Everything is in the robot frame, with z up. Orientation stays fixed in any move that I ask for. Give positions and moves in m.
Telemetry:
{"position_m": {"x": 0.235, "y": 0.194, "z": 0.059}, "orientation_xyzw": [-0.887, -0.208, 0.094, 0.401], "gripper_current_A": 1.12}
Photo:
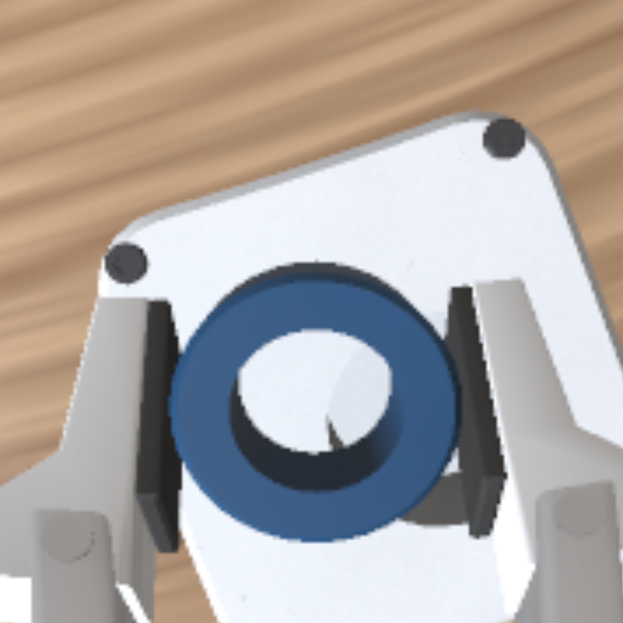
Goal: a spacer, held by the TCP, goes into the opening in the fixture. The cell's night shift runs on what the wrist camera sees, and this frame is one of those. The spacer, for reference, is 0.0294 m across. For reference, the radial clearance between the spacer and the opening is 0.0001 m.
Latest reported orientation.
[-0.887, -0.208, 0.094, 0.401]
